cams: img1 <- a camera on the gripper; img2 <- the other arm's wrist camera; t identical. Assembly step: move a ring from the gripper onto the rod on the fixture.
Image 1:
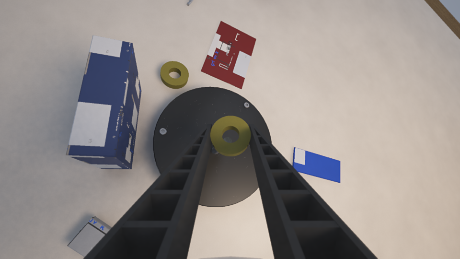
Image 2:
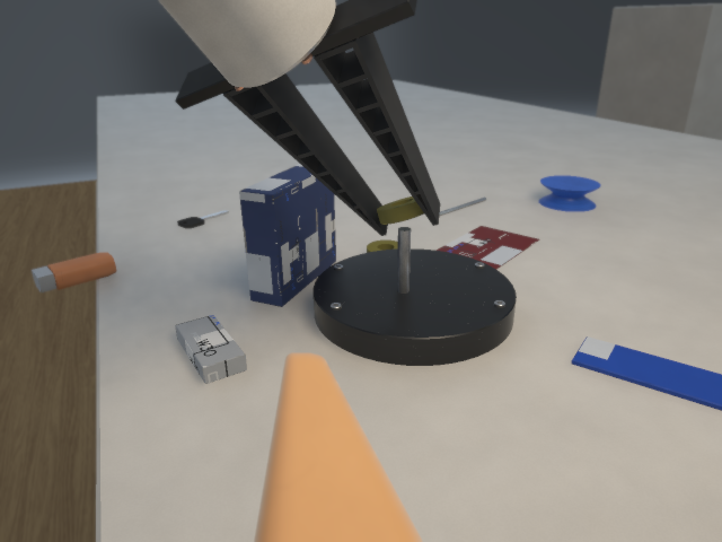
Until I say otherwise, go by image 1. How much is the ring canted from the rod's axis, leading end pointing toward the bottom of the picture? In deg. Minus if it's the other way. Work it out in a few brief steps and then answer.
Leading end at (230, 137)
10 mm back along its center line: (230, 133)
If it were straight, that would be at (235, 134)
The difference has a component of 0.6 px toward the top of the picture
At about 1.32 px/mm, that's 0.6 / 1.32 = 0.5 mm
Its rear end leans asin(0.5 / 10) = 3° that way, so its leading end points toward the bottom of the picture
Answer: 3
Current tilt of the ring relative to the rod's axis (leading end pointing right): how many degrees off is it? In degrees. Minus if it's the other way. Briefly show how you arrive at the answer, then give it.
Leading end at (230, 137)
10 mm back along its center line: (230, 133)
If it were straight, that would be at (235, 134)
The difference has a component of 4.2 px left
At about 1.3 px/mm, that's 4.2 / 1.3 = 3.2 mm
Its rear end leans asin(3.2 / 10) = 19° that way, so its leading end points right
Answer: 19
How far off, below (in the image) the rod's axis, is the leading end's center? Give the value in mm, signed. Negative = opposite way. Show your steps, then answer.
Leading end at (230, 137), rod at (227, 141)
Gap along the axis ≈ 7.3 mm
Pushed straight on, it lands at (227, 139)
Its miss has a component of 1.5 px toward the top of the picture
Scale that way ≈ 1.2 px/mm
Offset = 1.5 / 1.2 = 1.2 mm
Answer: -1.2
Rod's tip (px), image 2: (404, 228)
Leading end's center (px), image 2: (405, 216)
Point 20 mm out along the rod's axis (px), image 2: (405, 195)
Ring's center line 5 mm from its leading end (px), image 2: (403, 207)
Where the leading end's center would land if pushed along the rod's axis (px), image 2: (405, 228)
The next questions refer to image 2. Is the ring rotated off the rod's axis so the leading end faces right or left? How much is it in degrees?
Right, 17 degrees
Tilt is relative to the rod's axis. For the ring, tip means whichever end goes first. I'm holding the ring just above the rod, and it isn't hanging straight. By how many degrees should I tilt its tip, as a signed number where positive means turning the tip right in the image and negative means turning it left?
-17°
